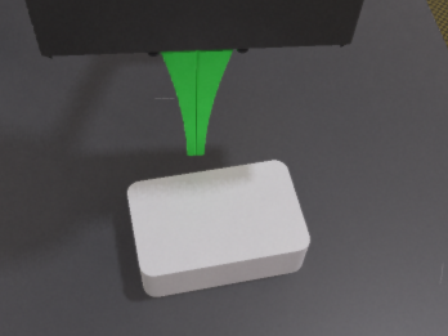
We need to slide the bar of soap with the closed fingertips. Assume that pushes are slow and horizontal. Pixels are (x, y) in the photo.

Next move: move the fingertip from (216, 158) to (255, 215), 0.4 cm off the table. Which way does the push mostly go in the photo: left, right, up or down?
down

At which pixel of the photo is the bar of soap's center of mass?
(216, 227)

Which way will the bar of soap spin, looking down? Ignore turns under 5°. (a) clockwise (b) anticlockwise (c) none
a
